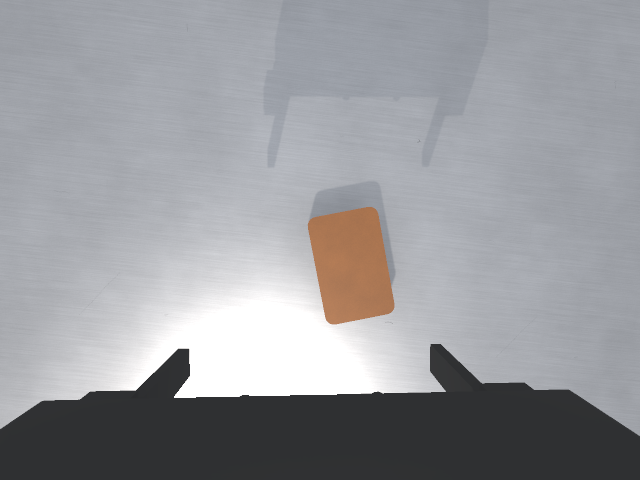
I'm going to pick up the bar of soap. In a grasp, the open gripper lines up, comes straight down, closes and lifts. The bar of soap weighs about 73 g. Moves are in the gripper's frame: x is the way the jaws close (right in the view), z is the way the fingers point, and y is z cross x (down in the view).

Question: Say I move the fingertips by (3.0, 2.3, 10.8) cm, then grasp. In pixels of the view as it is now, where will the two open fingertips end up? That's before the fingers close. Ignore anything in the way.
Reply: (281, 331) and (418, 329)

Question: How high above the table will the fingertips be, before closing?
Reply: 0.9 cm

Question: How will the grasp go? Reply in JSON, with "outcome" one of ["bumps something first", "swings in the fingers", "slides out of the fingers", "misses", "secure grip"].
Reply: {"outcome": "misses"}

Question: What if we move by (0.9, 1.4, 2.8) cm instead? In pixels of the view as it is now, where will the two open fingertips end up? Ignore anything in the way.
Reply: (226, 365) and (426, 361)

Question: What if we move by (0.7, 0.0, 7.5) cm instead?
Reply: (241, 313) and (400, 311)

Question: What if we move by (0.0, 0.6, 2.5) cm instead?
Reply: (207, 352) and (412, 349)

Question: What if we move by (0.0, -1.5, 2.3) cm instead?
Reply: (205, 312) and (414, 309)

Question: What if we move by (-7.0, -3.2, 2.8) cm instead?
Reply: (68, 279) and (276, 276)

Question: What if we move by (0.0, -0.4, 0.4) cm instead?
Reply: (193, 348) and (426, 344)

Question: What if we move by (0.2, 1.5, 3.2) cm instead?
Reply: (216, 363) and (412, 360)

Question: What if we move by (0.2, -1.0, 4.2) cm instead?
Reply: (220, 312) and (407, 310)
